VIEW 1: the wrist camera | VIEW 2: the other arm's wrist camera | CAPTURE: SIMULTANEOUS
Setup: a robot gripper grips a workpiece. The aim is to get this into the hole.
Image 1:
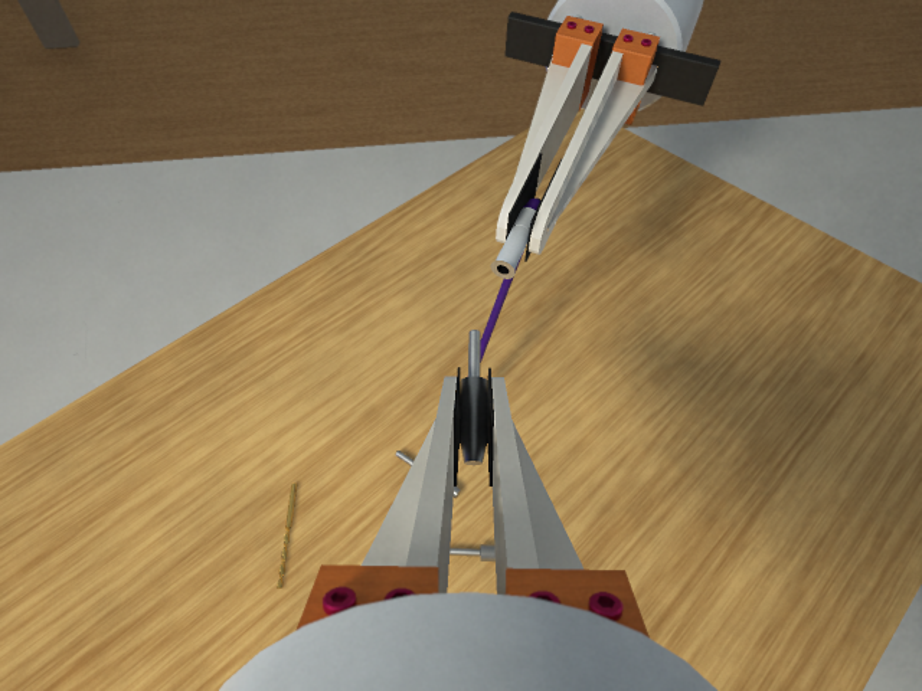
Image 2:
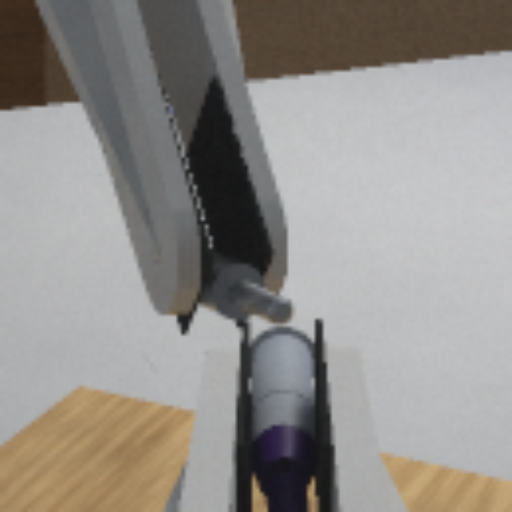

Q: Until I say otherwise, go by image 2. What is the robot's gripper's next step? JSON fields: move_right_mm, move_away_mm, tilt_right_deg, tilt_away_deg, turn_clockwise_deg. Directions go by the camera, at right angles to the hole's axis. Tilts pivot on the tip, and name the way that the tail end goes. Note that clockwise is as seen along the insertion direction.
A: {"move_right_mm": 0.0, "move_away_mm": -2.7, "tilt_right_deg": 21, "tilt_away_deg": -8, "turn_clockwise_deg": 0}
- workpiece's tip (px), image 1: (474, 331)
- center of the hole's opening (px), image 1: (502, 269)
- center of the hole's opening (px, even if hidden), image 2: (282, 361)
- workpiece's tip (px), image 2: (282, 312)
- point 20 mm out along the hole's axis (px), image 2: (282, 309)
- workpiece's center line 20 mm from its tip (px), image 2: (234, 290)
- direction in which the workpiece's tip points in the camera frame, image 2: [0.37, 0.12, -0.92]
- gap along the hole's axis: 26.5 mm
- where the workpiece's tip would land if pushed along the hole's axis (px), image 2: (283, 381)
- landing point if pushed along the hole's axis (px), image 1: (502, 274)
